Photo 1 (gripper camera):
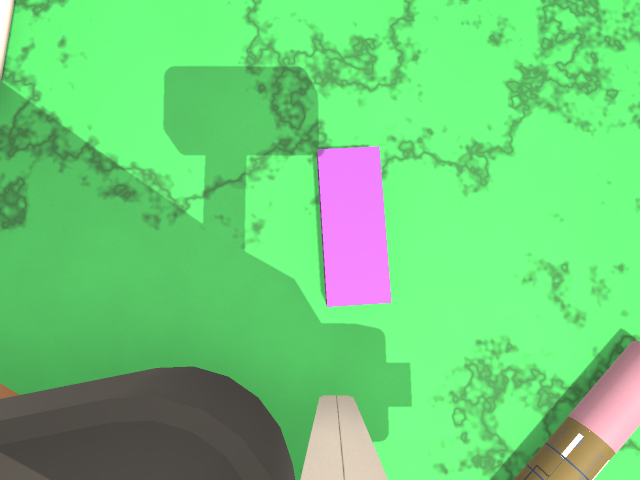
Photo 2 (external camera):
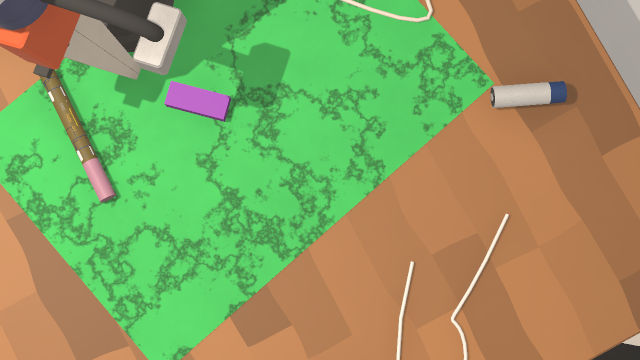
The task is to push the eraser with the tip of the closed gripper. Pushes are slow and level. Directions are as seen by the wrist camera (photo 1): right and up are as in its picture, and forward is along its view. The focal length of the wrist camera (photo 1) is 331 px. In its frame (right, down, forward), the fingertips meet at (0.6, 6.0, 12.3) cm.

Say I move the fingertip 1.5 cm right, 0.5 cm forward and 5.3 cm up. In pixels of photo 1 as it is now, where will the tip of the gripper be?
(373, 259)

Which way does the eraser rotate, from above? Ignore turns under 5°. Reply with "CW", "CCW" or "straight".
CCW

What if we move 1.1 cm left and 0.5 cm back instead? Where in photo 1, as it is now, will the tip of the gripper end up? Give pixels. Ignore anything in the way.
(304, 409)
